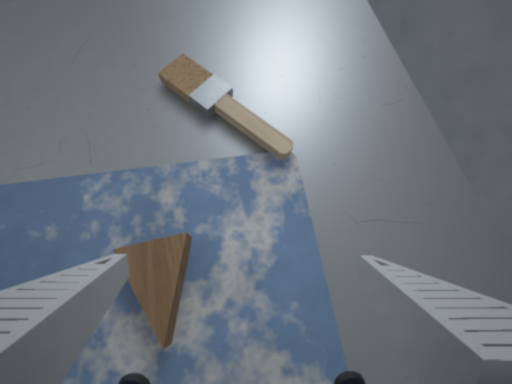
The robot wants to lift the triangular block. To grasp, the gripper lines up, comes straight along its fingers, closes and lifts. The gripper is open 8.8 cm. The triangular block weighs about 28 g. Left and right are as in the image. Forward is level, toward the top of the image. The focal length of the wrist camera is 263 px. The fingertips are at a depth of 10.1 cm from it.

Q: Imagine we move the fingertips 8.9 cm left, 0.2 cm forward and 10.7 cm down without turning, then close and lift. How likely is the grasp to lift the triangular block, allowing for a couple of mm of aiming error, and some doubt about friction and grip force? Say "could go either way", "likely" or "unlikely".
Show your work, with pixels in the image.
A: Open fingertips: (66, 275) and (185, 275)
Their height above the table: 1.4 cm
Way in: clear.
The fingers overlap it by 1.4 cm from their tips.
Width at the pads: 4.2 cm
Once gripped, the pads press on it about 20° from head-on.
Weight: about 28 g
Center of mass: (159, 274)
The pads can hold that.
Answer: likely

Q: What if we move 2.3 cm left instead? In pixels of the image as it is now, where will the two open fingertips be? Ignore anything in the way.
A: (66, 264) and (300, 266)

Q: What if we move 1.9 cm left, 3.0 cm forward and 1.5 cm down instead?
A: (110, 202) and (297, 204)
